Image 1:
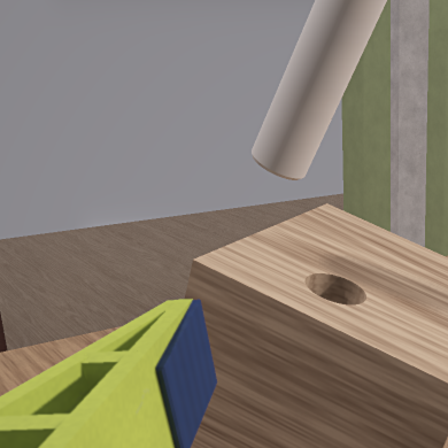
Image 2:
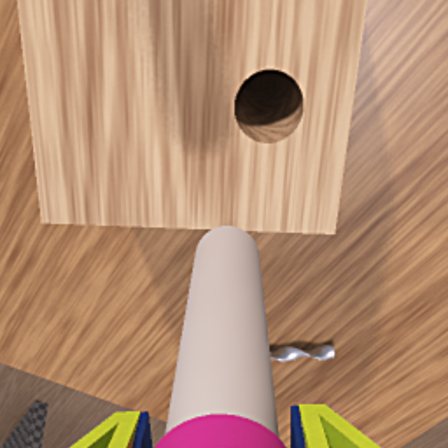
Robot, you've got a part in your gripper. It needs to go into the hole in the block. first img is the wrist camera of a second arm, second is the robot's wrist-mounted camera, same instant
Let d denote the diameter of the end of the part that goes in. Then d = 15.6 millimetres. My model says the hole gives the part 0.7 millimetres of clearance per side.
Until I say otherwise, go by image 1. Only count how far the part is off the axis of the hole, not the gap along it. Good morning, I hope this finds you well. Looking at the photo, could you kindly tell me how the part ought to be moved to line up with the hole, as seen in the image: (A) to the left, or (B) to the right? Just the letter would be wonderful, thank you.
B
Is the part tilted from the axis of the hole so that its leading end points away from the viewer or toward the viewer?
away
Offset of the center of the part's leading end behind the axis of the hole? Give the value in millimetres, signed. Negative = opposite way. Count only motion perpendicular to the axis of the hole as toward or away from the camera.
19.3
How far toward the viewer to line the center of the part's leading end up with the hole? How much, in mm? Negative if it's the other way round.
19.3
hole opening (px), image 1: [336, 288]
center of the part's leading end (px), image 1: [277, 166]
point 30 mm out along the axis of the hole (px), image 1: [369, 183]
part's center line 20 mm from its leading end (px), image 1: [307, 99]
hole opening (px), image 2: [269, 107]
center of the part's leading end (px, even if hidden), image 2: [227, 257]
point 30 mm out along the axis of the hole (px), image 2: [276, 145]
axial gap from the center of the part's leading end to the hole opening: 21.4 mm
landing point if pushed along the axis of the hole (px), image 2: [226, 223]
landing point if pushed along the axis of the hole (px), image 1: [259, 237]
